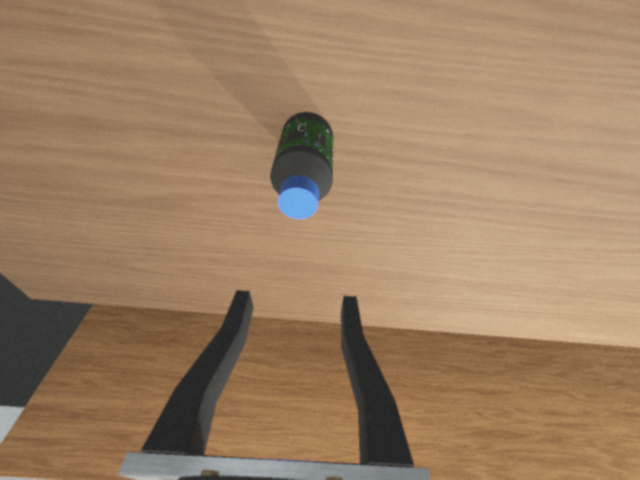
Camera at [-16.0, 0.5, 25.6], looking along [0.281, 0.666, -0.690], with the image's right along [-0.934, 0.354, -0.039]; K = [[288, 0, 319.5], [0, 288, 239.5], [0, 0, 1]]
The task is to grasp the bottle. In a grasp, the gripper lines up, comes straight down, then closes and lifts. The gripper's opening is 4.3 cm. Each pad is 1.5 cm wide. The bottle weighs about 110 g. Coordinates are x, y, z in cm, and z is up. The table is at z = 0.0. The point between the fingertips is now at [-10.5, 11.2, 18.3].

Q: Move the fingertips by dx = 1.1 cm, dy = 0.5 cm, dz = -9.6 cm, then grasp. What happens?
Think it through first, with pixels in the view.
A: Open fingertips: [269, 191] and [328, 194]
Their height above the table: 8.7 cm
Way in: clear.
The fingers overlap it by 1.1 cm from their tips.
Width at the pads: 2.7 cm
Once gripped, the pads press on it head-on.
Weight: about 110 g
Center of mass: [304, 161], 0.1 cm horizontally from the middle of where it's gripped
The pads can hold that.
Answer: It's held firmly, and lifts cleanly.
